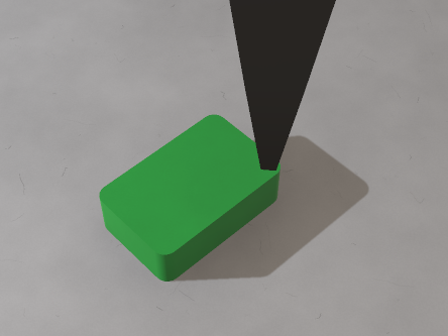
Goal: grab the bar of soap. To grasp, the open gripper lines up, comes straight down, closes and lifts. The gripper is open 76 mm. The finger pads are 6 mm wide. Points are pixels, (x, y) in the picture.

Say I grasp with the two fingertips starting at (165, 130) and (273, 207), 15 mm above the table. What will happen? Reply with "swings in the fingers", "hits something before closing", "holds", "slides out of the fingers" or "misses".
holds
